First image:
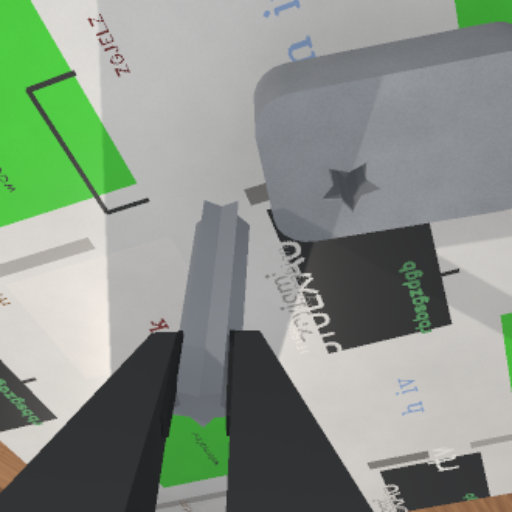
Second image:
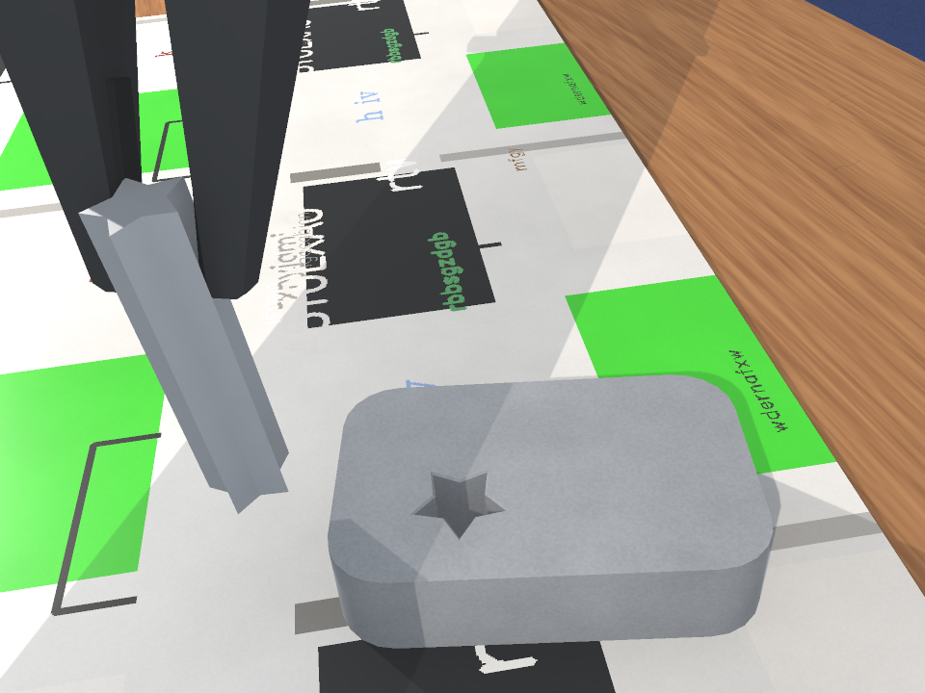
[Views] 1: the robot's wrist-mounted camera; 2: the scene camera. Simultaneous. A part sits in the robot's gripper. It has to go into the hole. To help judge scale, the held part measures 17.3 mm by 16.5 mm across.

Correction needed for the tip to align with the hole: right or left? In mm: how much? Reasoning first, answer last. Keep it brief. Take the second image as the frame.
Tip at [253, 478], hole at [459, 500]
Gap along the axis ≈ 7.1 mm
Pushed straight in, it lands at [260, 502]
Its miss has a component of 196.7 px left
Scale that way ≈ 4.87 px/mm
Offset = 196.7 / 4.87 = 40.4 mm
Final answer: right, 40.4 mm
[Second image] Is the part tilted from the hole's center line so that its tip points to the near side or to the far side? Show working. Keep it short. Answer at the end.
If it were straight, the part would be seen about 47° from end-on
It's seen about 45° from end-on
Its rear end leans 47 - 45 = 2° to the near side, so its tip points to the far side
Final answer: far side
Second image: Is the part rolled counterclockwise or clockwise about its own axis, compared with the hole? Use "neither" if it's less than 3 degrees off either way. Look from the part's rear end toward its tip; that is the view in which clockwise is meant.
clockwise
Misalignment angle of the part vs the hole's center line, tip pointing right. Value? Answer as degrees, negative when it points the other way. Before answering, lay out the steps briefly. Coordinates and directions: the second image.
Tip at [253, 478]
50 mm back along its center line: [172, 288]
If it were straight, that would be at [196, 276]
The difference has a component of 25.3 px left
At about 5.99 px/mm, that's 25.3 / 5.99 = 4.2 mm
Its rear end leans asin(4.2 / 50) = 5° that way, so its tip points right
Final answer: 5
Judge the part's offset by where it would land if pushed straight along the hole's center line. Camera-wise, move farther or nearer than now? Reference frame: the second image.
Nearer
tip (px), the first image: [222, 217]
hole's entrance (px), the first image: [350, 187]
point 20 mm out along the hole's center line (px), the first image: [360, 225]
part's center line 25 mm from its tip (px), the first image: [215, 276]
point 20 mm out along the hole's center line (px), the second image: [452, 429]
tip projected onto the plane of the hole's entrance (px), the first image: [222, 204]
